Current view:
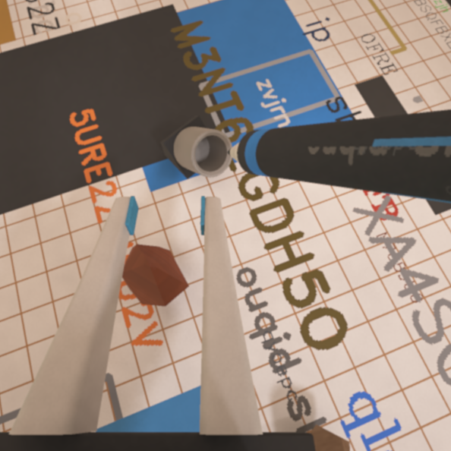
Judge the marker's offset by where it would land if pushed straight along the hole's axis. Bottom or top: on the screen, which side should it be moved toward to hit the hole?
bottom
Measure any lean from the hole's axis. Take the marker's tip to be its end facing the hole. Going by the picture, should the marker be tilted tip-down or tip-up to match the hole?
tip-up
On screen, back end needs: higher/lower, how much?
Lower, 6°
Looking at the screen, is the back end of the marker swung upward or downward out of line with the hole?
upward
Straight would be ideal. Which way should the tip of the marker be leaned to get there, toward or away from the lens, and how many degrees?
Toward the lens, 5°
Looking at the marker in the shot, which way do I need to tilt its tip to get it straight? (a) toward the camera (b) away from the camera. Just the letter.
a
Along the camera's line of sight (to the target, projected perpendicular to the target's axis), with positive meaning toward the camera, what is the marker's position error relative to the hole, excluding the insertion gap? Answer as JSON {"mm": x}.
{"mm": -2}
